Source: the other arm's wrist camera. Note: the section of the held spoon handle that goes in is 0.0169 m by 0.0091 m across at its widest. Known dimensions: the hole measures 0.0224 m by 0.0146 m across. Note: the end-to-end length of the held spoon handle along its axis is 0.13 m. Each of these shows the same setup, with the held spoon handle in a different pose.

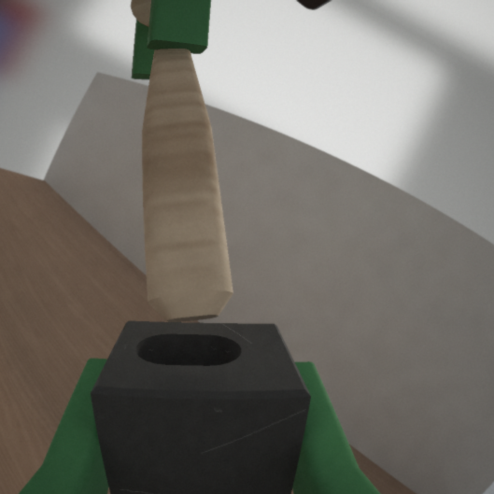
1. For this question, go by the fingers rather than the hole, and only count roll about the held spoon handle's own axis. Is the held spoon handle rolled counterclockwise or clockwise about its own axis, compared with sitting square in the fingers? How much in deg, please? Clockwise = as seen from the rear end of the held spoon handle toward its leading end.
Clockwise, 21°
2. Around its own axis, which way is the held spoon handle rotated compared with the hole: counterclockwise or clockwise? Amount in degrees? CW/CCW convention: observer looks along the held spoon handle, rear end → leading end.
Clockwise, 1°
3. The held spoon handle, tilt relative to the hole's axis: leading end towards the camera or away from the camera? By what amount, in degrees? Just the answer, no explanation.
Towards, 31°

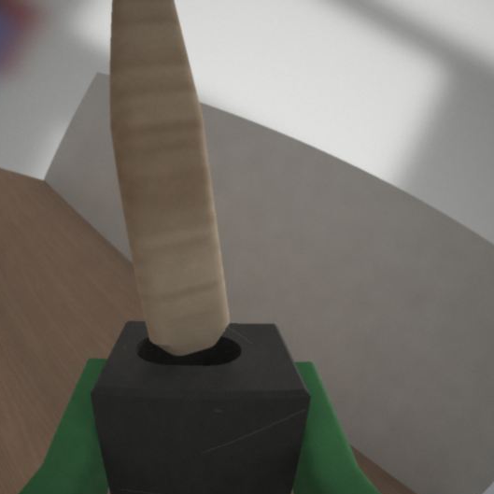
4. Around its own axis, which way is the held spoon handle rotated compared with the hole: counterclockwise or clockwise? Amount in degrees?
Counterclockwise, 19°
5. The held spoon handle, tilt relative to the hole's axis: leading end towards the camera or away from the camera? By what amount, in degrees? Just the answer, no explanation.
Away, 2°

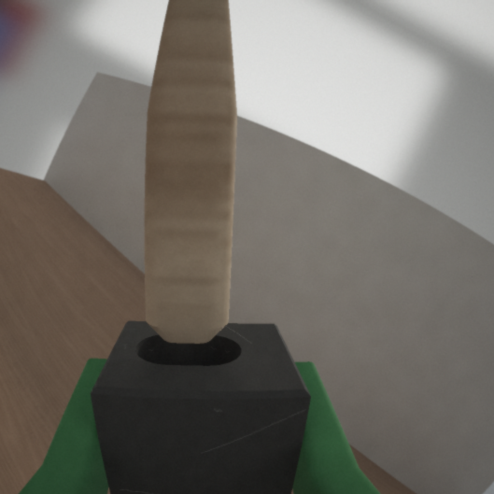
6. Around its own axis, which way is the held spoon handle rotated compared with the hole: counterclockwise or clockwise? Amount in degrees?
0°
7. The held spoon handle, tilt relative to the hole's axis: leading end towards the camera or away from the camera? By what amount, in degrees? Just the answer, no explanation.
0°

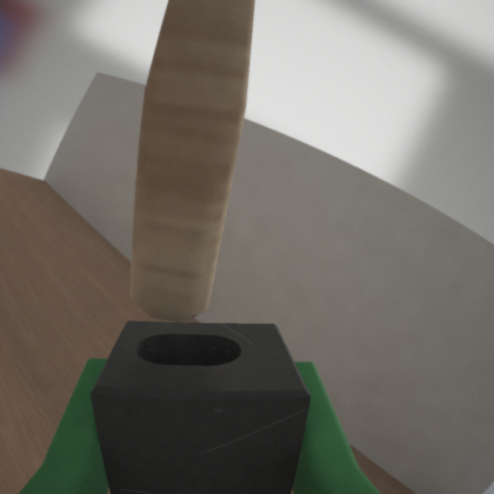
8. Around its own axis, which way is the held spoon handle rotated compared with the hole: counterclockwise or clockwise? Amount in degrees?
Clockwise, 4°
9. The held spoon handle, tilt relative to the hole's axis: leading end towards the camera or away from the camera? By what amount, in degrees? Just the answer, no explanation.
Away, 19°

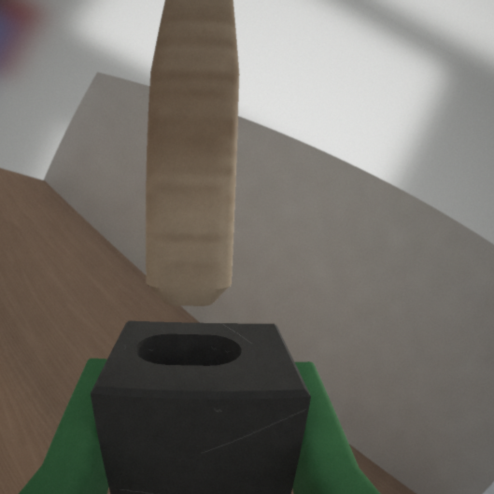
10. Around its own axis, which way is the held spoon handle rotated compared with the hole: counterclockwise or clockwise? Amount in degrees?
0°
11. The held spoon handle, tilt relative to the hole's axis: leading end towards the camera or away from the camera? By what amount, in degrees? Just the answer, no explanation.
0°

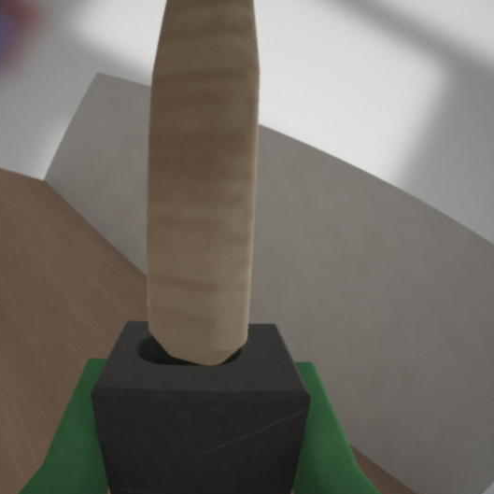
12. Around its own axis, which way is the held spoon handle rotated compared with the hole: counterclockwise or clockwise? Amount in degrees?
Clockwise, 27°
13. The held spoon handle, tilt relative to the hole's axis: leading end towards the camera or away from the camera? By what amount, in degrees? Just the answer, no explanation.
0°

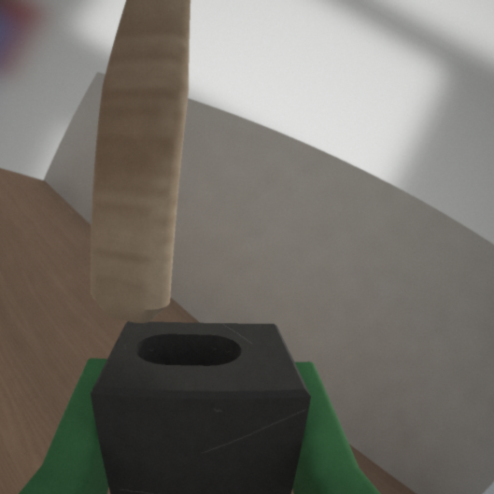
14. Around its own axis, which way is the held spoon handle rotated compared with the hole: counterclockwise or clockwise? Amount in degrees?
Clockwise, 15°
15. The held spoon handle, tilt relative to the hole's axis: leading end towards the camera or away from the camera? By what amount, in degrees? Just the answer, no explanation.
Away, 2°

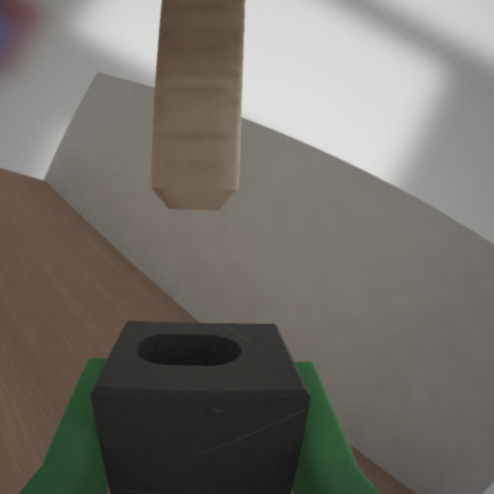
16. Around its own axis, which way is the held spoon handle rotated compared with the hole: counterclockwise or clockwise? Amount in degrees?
Clockwise, 3°
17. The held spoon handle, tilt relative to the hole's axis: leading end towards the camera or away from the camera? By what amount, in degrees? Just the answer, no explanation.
0°
